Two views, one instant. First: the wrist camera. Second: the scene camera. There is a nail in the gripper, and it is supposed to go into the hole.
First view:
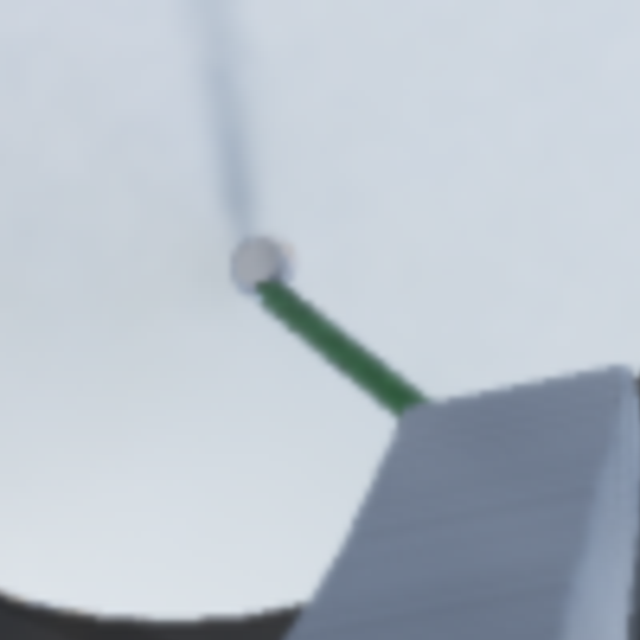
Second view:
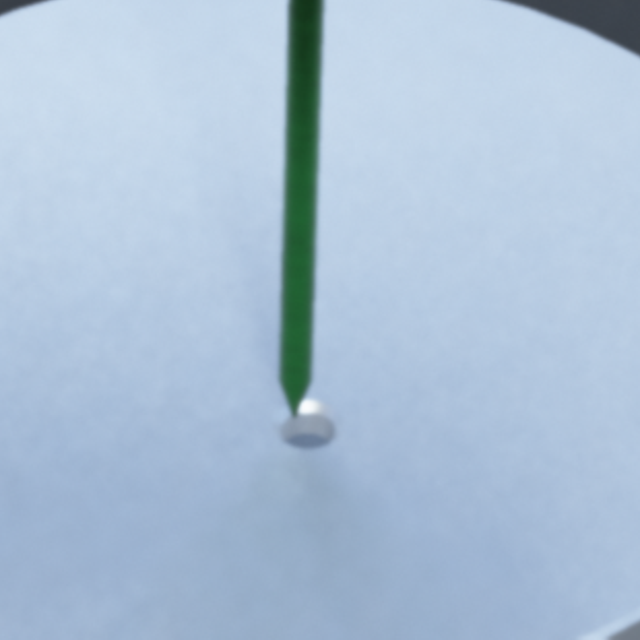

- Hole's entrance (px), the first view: (264, 266)
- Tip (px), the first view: (258, 283)
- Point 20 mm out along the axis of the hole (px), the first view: (386, 354)
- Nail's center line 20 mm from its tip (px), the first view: (384, 385)
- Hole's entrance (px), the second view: (307, 424)
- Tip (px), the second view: (294, 415)
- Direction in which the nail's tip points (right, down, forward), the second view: [-0.08, 0.78, 0.62]
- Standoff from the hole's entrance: 1 mm
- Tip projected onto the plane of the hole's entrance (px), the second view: (294, 432)
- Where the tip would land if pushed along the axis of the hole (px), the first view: (250, 277)
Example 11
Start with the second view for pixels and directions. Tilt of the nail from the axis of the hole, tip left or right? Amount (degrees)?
Left, 1°
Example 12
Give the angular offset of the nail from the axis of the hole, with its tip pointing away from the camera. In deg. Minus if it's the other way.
+2
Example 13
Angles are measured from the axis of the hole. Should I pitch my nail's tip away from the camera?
No.
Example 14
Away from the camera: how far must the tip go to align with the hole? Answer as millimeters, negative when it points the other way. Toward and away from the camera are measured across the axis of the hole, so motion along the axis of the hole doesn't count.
+1
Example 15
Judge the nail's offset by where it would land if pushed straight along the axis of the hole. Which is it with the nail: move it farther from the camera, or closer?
Move it farther from the camera, 1 mm.
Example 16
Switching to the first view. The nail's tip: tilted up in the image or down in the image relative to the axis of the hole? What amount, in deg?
Up, 2°
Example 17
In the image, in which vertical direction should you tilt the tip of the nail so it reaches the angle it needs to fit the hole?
Down
